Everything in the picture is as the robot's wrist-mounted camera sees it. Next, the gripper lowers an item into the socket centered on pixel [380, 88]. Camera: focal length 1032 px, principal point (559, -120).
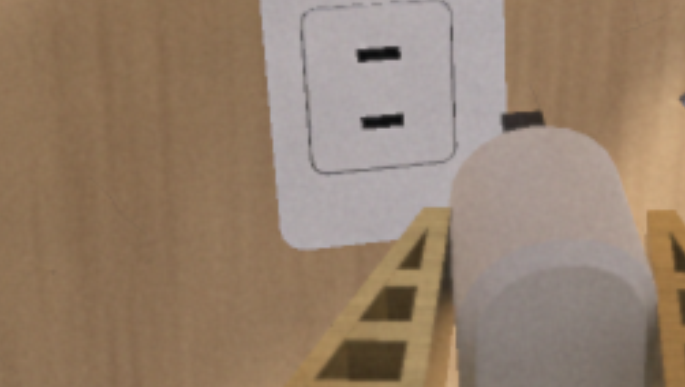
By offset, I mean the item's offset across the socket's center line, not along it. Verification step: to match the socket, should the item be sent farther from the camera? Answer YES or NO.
NO
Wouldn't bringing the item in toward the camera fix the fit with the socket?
Yes
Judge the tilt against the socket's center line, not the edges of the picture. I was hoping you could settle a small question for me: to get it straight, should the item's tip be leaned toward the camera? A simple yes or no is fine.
No
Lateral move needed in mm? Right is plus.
-20.7 mm
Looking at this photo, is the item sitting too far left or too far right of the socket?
It's sitting too far right.
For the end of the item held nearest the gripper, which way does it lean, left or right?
left
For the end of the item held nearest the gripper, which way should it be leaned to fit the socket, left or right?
right
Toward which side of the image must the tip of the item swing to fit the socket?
Left
